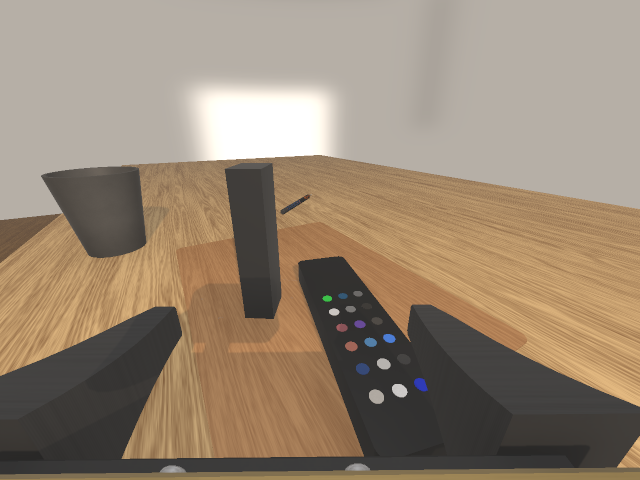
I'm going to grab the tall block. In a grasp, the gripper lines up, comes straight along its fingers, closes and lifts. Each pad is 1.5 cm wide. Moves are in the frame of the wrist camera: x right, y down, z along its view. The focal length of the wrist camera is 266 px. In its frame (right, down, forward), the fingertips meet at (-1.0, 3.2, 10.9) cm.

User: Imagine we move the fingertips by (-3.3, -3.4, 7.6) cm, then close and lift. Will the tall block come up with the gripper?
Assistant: Yes
